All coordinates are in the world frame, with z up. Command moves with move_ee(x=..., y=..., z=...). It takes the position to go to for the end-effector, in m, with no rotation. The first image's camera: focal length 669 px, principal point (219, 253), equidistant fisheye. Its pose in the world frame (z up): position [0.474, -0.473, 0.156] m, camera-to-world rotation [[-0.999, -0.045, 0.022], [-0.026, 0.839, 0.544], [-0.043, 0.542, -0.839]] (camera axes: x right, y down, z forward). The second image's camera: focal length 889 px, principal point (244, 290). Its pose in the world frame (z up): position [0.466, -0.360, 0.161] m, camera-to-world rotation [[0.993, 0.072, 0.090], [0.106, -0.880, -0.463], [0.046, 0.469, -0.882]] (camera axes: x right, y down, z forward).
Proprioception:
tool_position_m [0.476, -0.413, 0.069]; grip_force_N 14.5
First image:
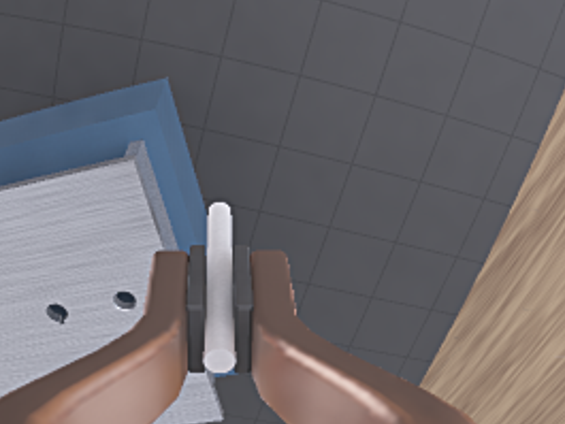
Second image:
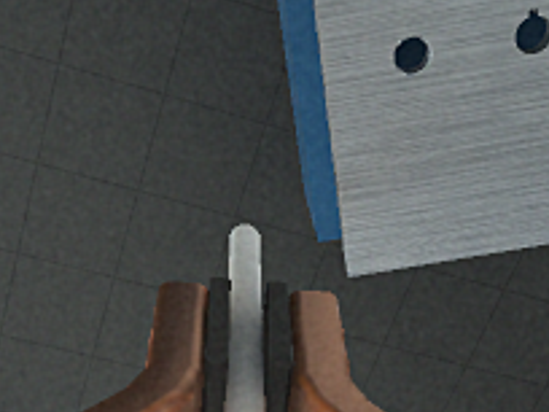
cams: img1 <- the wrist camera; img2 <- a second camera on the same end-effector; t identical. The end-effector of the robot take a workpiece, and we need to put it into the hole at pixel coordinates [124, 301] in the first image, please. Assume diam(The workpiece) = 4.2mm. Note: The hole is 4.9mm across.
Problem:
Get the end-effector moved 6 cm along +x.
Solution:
move_ee(x=0.536, y=-0.413, z=0.069)
